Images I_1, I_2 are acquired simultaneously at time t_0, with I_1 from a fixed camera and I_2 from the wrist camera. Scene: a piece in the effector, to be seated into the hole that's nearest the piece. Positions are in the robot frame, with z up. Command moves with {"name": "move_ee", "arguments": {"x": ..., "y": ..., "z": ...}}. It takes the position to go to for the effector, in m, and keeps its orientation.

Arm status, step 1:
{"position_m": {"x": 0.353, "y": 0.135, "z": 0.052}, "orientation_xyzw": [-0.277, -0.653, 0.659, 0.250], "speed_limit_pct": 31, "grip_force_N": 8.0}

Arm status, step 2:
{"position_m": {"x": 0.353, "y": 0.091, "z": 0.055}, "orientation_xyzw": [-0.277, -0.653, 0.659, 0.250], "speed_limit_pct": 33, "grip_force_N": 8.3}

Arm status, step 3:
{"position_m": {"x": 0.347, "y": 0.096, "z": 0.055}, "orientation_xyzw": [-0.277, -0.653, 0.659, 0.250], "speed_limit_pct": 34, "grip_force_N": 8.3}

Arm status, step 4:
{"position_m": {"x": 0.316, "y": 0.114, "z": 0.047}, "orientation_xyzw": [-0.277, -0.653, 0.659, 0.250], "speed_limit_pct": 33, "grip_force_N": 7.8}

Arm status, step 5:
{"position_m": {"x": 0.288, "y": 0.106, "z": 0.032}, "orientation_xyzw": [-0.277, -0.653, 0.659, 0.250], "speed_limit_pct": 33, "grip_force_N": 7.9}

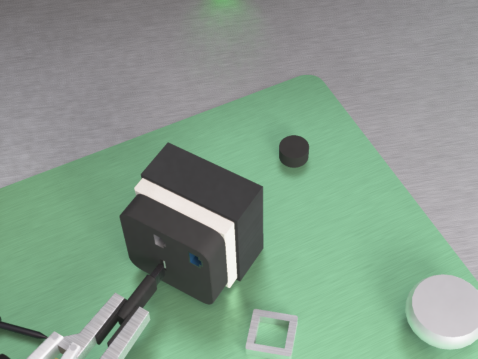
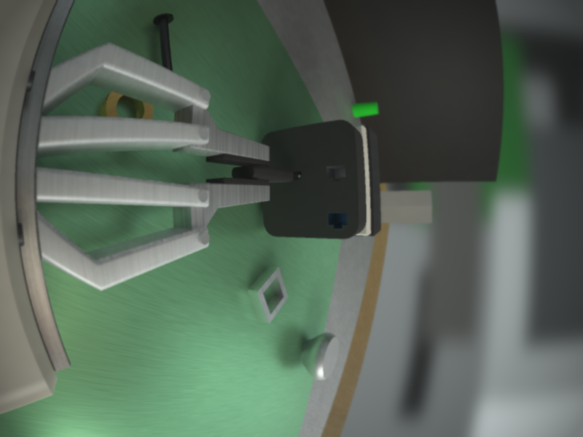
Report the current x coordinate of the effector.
0.288
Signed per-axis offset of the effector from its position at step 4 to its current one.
{"x": -0.028, "y": -0.008, "z": -0.015}
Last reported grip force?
7.9 N
